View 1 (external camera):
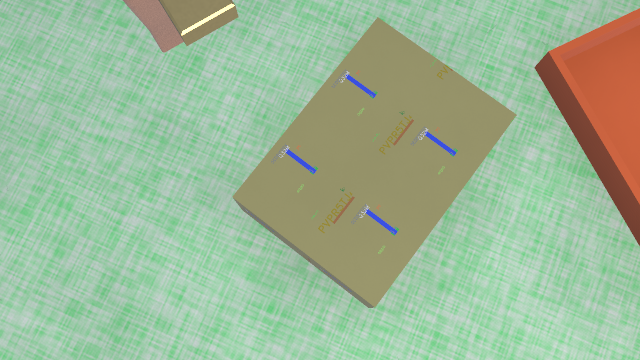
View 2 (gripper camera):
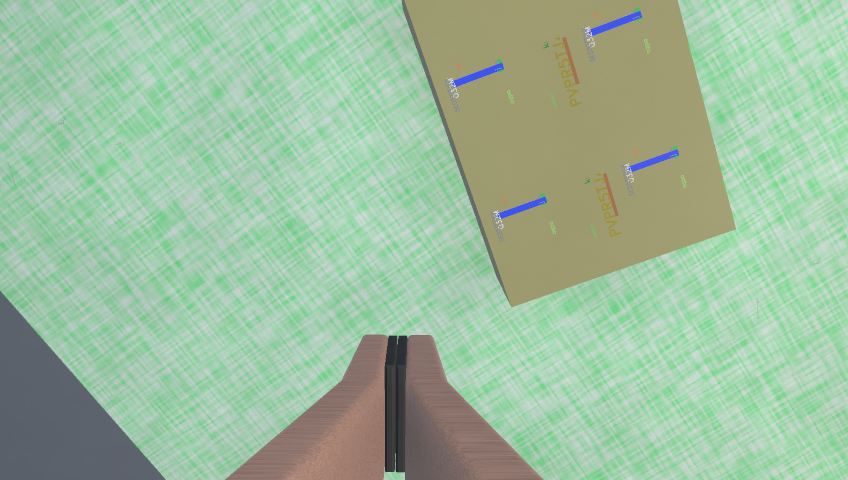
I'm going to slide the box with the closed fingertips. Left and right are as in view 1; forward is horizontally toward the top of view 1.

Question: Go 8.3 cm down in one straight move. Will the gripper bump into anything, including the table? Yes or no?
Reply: No
